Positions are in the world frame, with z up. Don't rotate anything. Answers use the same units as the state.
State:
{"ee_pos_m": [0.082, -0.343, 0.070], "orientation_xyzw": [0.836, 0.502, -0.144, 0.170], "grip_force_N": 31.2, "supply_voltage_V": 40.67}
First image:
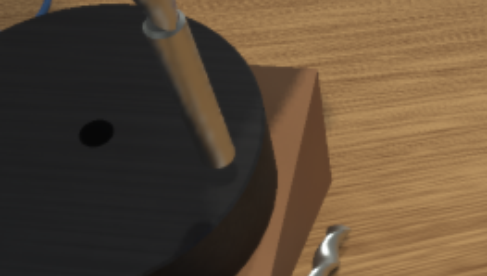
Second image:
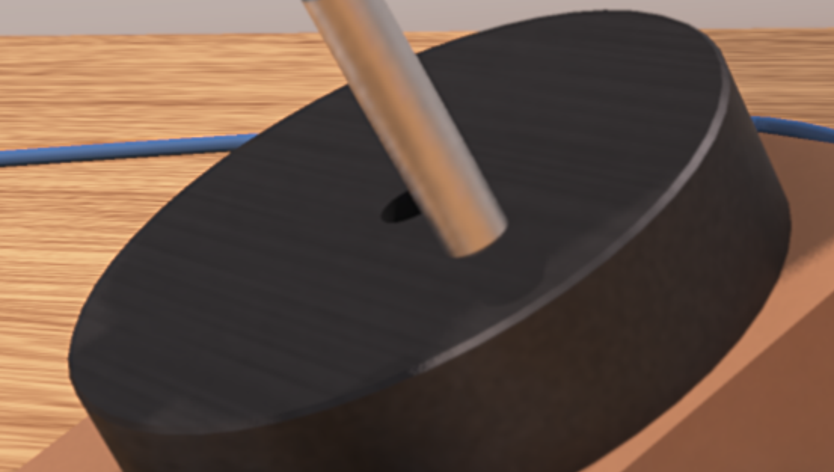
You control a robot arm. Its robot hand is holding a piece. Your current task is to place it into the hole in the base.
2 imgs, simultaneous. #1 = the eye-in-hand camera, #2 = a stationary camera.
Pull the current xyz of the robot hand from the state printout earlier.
[0.082, -0.343, 0.070]
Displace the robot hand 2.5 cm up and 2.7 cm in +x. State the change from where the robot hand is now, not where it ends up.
[0.027, 0.000, 0.025]
